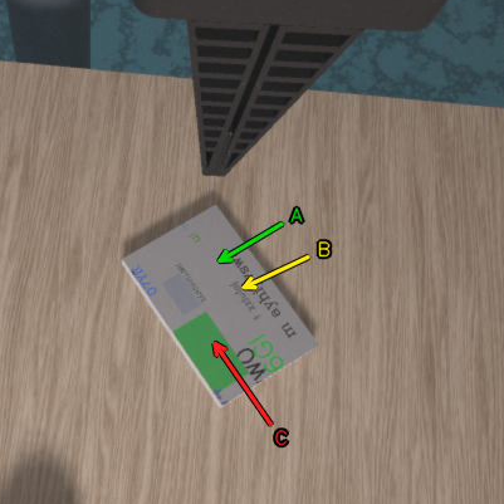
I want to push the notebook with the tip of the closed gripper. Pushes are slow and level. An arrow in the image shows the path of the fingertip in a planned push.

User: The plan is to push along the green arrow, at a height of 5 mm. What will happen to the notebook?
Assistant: It slides, and turns counterclockwise by about 15° (seen from above).
